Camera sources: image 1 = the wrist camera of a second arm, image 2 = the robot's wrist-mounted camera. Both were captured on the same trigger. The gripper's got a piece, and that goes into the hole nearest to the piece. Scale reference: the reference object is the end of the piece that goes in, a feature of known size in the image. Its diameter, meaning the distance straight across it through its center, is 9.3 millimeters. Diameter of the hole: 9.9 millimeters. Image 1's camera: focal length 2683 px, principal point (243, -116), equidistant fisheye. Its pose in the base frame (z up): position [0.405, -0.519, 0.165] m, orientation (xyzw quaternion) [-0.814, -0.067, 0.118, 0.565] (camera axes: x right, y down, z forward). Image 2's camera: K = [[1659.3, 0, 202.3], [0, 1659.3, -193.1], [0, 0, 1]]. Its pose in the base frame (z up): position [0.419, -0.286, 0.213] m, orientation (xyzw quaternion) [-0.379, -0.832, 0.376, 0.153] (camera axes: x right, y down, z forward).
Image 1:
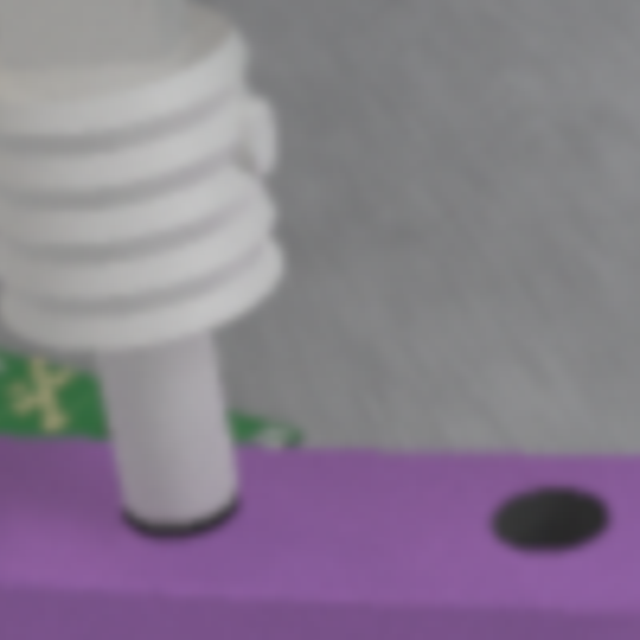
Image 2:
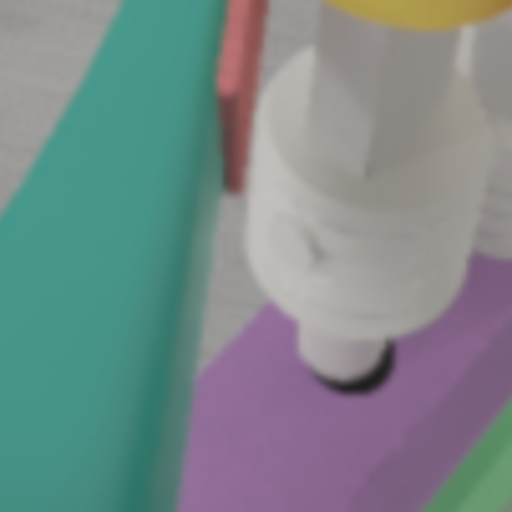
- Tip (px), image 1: (182, 494)
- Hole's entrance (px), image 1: (181, 508)
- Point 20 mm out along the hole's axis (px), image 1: (149, 298)
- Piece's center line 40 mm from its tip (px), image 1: (94, 42)
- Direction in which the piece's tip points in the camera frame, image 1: [0.16, 0.95, 0.28]
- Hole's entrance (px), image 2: (351, 354)
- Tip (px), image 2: (339, 342)
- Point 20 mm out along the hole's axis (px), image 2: (357, 253)
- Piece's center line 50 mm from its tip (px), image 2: (389, 44)
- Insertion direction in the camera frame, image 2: [0.03, 0.74, 0.67]
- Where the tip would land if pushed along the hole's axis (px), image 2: (338, 352)
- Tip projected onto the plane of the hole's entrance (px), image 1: (185, 516)
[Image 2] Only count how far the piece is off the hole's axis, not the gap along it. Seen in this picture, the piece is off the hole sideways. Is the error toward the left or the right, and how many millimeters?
Toward the left, 1.5 mm
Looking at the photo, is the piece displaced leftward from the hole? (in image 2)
Yes
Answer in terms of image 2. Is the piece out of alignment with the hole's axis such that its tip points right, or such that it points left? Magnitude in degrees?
Left, 4°
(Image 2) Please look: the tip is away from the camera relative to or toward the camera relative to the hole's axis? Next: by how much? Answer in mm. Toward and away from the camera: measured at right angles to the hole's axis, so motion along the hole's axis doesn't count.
Away, 0.2 mm
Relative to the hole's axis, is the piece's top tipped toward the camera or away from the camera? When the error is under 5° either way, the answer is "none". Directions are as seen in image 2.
none
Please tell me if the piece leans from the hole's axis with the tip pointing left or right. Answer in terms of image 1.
Right
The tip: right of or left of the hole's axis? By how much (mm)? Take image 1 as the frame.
Right, 0.2 mm
